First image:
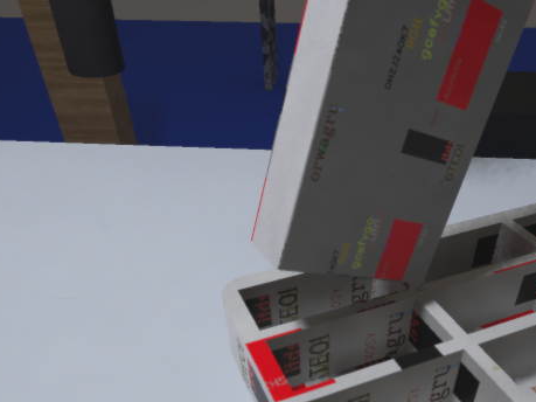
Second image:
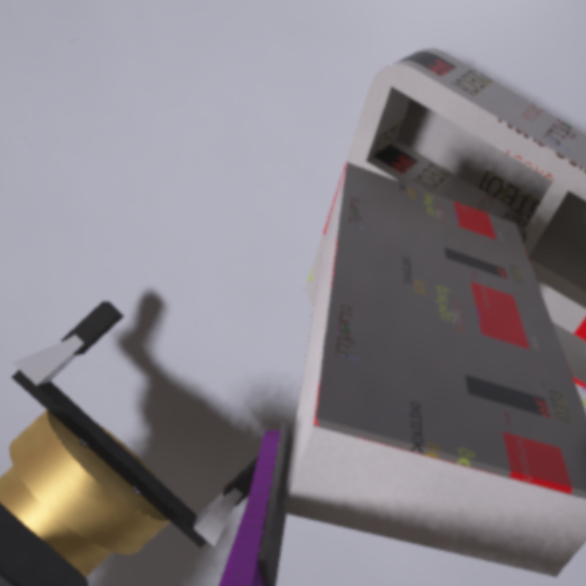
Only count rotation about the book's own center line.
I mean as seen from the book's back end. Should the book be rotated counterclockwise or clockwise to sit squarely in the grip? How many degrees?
counterclockwise, 20.5°
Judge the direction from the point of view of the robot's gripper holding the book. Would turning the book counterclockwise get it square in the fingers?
yes
